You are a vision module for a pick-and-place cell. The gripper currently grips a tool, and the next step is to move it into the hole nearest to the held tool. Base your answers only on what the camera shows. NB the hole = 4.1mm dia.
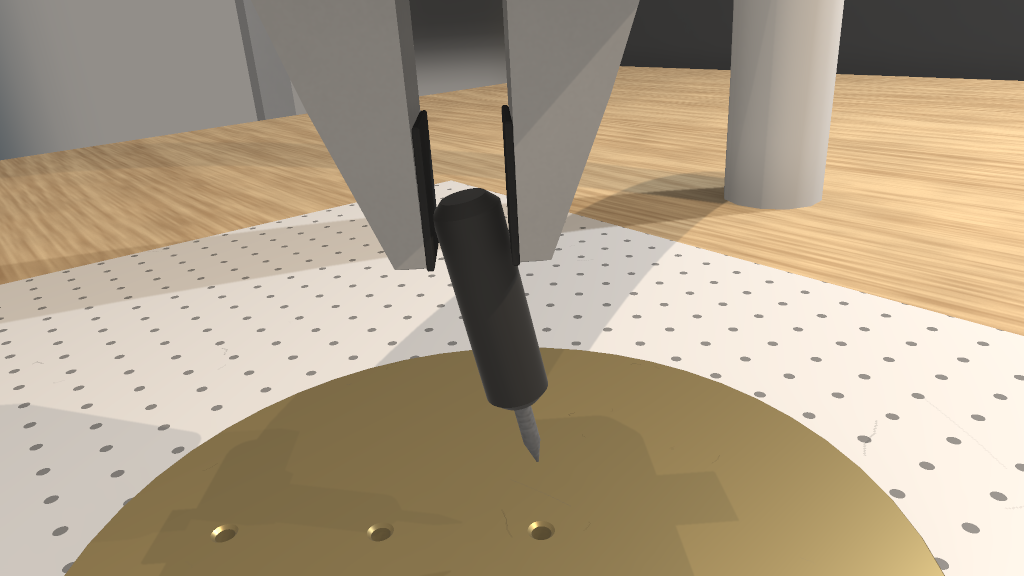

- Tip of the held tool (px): [537, 461]
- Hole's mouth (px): [541, 530]
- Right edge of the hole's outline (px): [551, 529]
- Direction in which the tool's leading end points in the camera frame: [0.24, 0.89, 0.40]
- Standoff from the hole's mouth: 18 mm
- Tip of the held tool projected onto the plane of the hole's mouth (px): [541, 536]

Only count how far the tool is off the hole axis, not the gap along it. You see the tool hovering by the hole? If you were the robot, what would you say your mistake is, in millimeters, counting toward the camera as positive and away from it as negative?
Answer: +2 mm

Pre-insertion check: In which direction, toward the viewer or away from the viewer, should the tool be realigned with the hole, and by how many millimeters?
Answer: Away from the viewer, 2 mm

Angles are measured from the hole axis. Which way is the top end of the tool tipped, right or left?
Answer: It's tipped left.

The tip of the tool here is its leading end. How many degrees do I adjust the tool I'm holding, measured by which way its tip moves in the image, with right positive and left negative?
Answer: -11°
